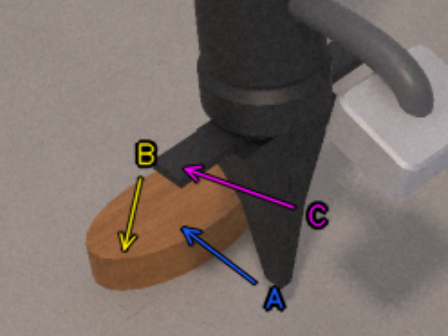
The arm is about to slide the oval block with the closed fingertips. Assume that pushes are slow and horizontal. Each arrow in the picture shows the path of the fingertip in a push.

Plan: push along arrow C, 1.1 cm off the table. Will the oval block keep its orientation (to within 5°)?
No
